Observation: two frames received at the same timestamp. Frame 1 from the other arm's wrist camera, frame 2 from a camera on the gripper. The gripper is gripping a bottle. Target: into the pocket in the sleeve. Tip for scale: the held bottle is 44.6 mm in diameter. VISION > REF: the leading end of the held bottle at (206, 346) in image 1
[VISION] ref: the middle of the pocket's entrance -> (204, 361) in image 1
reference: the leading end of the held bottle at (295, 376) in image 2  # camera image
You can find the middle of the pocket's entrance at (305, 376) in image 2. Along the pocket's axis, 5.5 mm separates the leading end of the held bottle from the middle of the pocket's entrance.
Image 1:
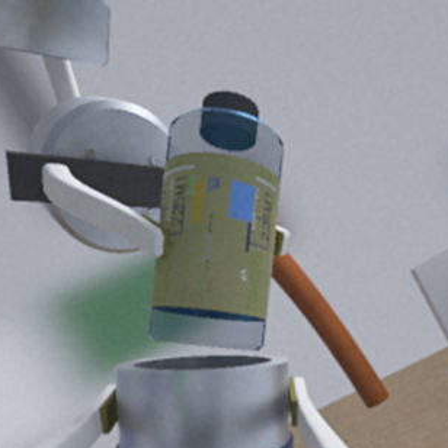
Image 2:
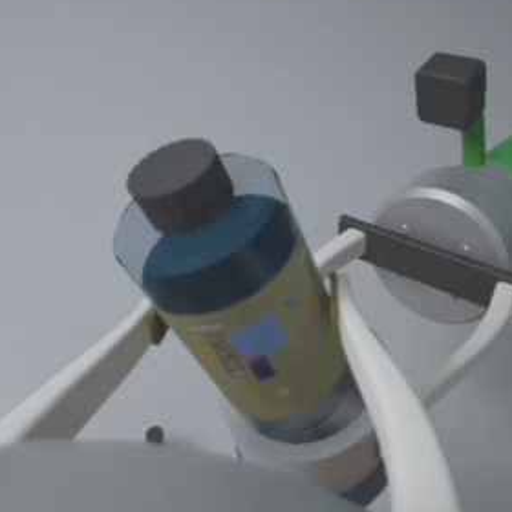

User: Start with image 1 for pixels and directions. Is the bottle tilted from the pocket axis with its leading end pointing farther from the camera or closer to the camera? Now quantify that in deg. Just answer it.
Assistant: closer, 4°

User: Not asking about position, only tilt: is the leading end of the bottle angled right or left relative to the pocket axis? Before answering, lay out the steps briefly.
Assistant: Leading end at (206, 346)
50 mm back along its center line: (219, 219)
If it were straight, that would be at (201, 215)
The difference has a component of 17.9 px right
At about 2.63 px/mm, that's 17.9 / 2.63 = 6.8 mm
Its rear end leans asin(6.8 / 50) = 8° that way, so its leading end points left
=> left

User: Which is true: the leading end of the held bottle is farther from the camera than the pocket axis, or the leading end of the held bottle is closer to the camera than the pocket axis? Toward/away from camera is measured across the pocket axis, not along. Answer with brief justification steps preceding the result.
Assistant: Image 1: leading end at (206, 346), pocket at (204, 361)
Image 2: leading end at (295, 376), pocket at (305, 376)
Let g be the gap along the axis, d the offset away from image 1's camera, and s the offset to the right in image 1
s ≈ 0.9 mm
In image 1 it looks 5.9 mm out along the axis: 1.0 g + 0.1 d = 5.9
In image 2 it looks 0.8 mm out along the axis: 0.55 g - 0.64 d + 0.54 s = 0.8
Solving: g = 5.5 mm, d = 4.2 mm
=> farther
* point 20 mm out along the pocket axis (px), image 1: (202, 308)
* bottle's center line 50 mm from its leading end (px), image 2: (241, 286)
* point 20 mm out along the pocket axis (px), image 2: (296, 343)
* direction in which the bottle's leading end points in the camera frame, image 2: [0.24, 0.70, 0.67]
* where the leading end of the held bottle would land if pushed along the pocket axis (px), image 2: (297, 385)
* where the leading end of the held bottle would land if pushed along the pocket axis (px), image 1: (206, 360)
